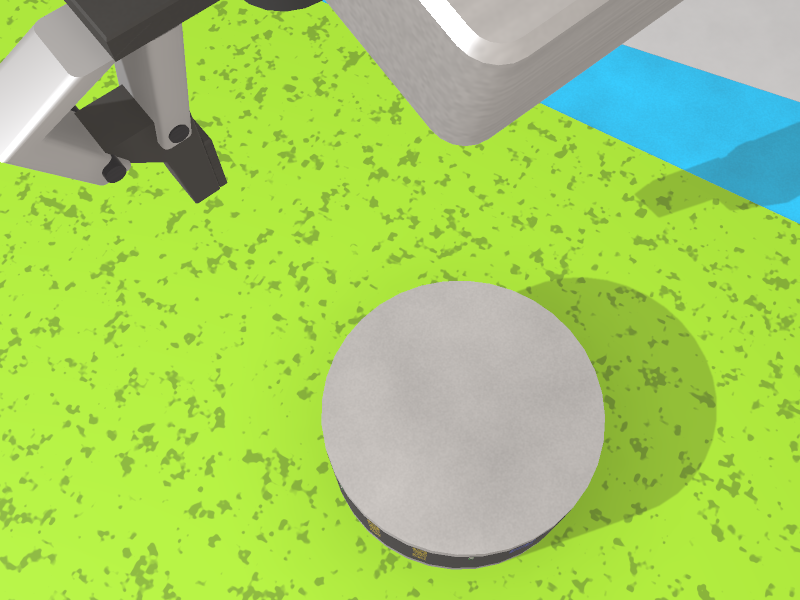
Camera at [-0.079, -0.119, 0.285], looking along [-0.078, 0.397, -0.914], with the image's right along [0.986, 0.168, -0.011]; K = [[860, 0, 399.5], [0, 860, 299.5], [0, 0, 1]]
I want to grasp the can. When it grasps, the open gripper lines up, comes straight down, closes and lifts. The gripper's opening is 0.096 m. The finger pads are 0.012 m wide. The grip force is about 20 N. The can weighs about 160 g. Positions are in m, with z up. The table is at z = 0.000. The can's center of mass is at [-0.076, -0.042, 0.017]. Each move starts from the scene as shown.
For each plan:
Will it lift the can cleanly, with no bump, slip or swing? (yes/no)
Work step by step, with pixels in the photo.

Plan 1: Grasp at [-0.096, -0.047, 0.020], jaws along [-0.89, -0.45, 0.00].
Open fingertips: [244, 472] and [535, 384]
Their height above the table: 0.020 m
Way in: a finger hits the can at [536, 352].
Answer: no

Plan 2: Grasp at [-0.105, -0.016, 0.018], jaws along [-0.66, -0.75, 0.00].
Open fingertips: [264, 422] and [490, 252]
Their height above the table: 0.018 m
Way in: clear.
The fingers overlap it by 0.017 m from their tips.
They meet a corner or a slope.
That's too steep for friction to hold.
Answer: no

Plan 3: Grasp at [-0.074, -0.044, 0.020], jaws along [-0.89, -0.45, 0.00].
Open fingertips: [316, 472] and [604, 384]
Their height above the table: 0.020 m
Way in: clear.
The fingers overlap it by 0.015 m from their tips.
Width at the pads: 0.084 m
Once gripped, the pads press on it head-on.
Weight: about 160 g
Center of mass: [459, 424], 0.002 m horizontally from the middle of where it's gripped
The pads can hold that.
Answer: yes

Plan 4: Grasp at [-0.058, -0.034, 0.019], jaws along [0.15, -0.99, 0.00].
Open fingertips: [524, 564] and [512, 272]
Their height above the table: 0.019 m
Way in: clear.
The fingers overlap it by 0.016 m from their tips.
Width at the pads: 0.080 m
Once gripped, the pads press on it about 20° from head-on.
Weight: about 160 g
Center of mass: [459, 424], 0.018 m horizontally from the middle of where it's gripped
The pads can hold that.
Answer: yes

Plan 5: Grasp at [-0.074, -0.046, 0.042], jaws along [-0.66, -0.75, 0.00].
Open fingertips: [336, 518] and [586, 317]
Their height above the table: 0.042 m
Way in: clear.
Between the pads: nothing. They close 0.007 m short of it.
Answer: no
